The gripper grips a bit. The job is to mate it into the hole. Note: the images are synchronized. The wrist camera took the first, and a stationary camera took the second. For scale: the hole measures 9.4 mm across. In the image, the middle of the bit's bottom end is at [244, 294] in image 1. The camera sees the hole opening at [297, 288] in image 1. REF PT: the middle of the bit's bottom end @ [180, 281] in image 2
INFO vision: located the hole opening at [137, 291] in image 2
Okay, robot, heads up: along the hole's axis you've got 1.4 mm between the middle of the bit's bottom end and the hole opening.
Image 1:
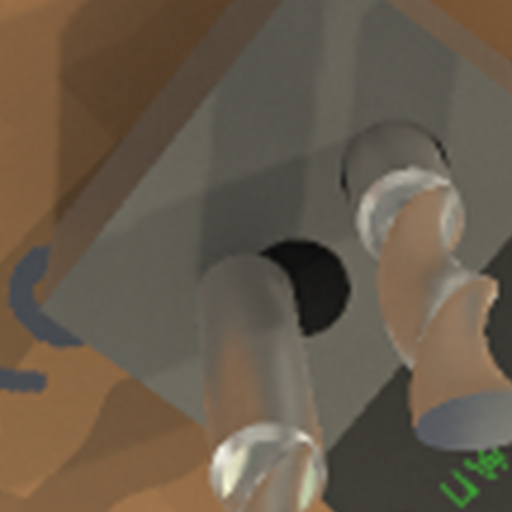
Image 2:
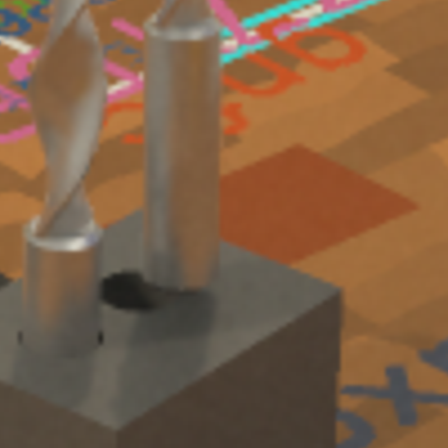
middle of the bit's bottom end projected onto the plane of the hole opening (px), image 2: [180, 292]
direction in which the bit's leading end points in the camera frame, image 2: [-0.04, 0.93, 0.37]
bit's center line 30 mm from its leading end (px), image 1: [267, 468]
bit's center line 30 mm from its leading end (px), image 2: [182, 33]
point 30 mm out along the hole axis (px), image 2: [145, 53]
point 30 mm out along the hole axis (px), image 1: [320, 429]
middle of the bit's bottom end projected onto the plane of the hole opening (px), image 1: [243, 288]
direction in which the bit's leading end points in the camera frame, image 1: [0.02, -0.33, 0.94]
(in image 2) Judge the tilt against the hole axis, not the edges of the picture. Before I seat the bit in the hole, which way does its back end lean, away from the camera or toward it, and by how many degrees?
Away from the camera, by 5 degrees.
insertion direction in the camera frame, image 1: [0.05, -0.25, 0.97]
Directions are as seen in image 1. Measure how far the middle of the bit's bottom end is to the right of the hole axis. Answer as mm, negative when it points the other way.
-4.7
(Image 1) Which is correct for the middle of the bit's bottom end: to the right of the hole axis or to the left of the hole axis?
left
